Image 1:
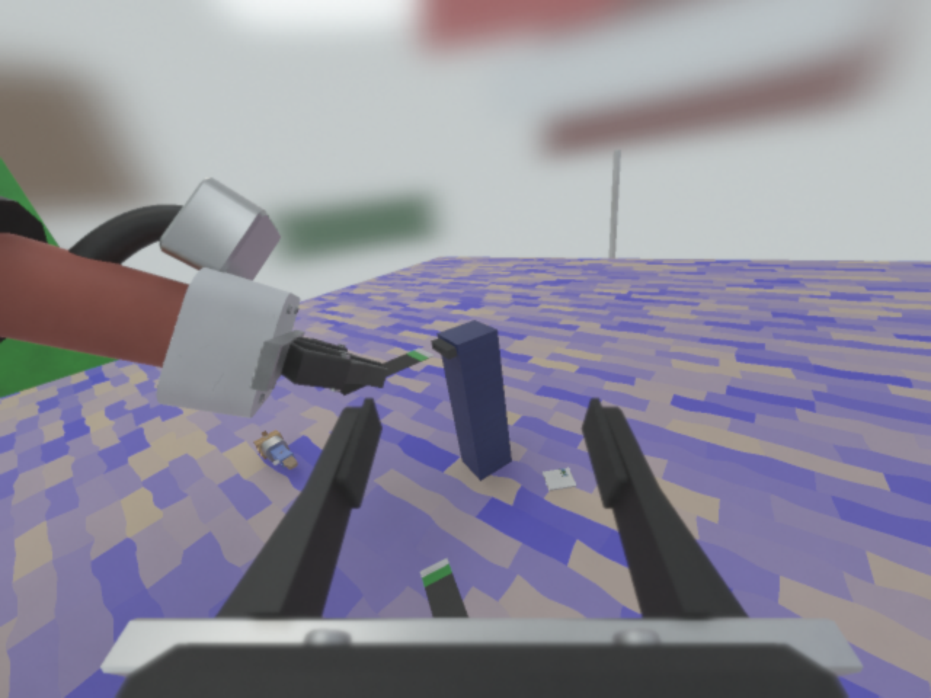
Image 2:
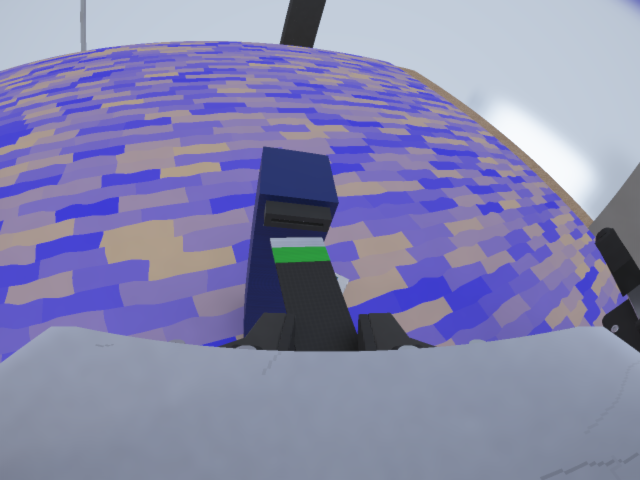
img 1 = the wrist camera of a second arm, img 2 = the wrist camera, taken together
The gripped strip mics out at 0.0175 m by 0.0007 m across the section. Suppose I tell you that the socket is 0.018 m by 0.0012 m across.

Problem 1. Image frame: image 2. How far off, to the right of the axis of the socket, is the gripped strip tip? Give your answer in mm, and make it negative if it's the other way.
-0.8
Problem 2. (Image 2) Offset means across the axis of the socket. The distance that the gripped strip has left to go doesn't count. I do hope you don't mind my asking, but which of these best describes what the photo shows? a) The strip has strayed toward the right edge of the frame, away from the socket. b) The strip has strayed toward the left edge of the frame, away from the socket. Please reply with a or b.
b
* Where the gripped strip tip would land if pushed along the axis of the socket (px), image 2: (295, 219)
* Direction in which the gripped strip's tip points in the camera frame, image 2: [-0.27, -0.72, 0.63]
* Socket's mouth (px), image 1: (439, 349)
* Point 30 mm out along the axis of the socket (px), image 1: (396, 366)
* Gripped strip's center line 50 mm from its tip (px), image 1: (352, 383)
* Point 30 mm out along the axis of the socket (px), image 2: (303, 298)
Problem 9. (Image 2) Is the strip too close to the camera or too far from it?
Too close
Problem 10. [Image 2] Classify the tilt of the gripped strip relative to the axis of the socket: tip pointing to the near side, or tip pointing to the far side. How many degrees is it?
Near side, 1 deg
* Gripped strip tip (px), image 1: (426, 351)
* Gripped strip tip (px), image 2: (296, 238)
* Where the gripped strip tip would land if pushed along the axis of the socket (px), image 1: (438, 347)
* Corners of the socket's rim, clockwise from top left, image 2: (272, 219), (323, 224), (322, 226), (271, 221)
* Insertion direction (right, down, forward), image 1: [0.82, -0.34, 0.46]
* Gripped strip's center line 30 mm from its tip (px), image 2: (320, 320)
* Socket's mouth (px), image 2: (297, 223)
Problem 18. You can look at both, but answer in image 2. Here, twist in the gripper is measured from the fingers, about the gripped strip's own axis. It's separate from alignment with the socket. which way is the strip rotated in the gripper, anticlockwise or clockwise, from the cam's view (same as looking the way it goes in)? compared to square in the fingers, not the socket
clockwise
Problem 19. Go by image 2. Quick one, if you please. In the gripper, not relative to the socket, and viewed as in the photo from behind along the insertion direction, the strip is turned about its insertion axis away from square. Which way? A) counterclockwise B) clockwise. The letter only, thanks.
B
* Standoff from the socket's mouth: 8.5 mm
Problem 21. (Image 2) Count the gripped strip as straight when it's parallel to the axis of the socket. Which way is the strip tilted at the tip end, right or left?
Left
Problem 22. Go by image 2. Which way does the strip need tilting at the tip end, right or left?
Right
